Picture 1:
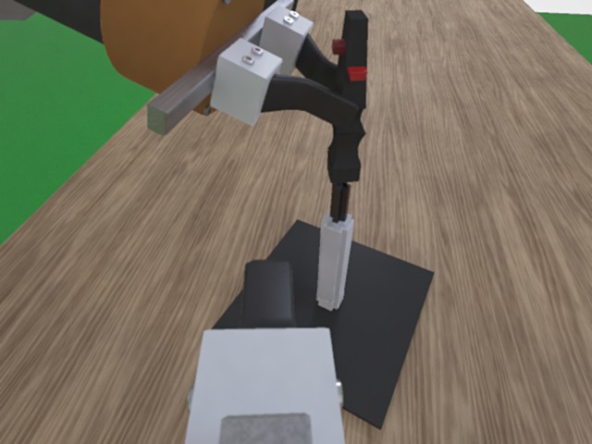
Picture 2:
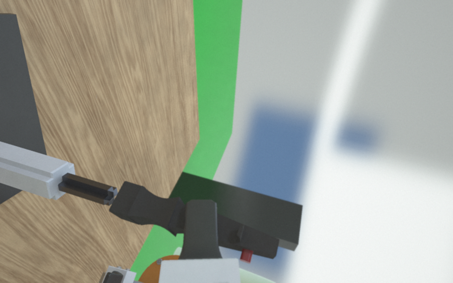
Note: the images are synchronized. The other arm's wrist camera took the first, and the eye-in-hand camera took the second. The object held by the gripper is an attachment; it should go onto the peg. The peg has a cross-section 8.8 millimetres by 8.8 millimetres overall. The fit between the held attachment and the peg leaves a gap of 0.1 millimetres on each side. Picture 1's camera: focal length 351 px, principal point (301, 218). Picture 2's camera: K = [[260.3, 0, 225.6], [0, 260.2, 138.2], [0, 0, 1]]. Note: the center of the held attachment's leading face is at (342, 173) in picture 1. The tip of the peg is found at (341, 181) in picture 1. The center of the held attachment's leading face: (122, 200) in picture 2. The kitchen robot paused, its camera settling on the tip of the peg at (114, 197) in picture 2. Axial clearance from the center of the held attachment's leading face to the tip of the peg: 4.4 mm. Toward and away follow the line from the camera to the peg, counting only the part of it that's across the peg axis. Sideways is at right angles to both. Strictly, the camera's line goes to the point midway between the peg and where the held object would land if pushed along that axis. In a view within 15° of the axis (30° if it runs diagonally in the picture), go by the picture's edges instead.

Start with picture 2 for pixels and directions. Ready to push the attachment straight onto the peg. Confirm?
Not yet. Twist the attachment 33° clockwise, as seen from its rear end. Then guide it straight on.
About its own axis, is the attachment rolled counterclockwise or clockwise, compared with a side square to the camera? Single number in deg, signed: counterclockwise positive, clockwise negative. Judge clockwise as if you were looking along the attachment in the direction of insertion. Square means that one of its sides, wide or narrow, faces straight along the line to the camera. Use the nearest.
-10
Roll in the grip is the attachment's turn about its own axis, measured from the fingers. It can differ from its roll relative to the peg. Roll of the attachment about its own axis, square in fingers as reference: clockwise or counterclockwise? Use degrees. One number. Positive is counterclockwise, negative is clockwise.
20
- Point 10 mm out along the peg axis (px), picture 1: (343, 164)
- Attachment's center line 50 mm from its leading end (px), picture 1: (351, 66)
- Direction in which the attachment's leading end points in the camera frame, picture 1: [0.01, 0.72, 0.70]
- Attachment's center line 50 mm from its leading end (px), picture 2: (232, 235)
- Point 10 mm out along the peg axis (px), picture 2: (134, 203)
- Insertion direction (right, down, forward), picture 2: [-0.96, -0.24, 0.18]
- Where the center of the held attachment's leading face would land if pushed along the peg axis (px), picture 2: (113, 197)
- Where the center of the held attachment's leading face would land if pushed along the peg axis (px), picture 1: (341, 181)
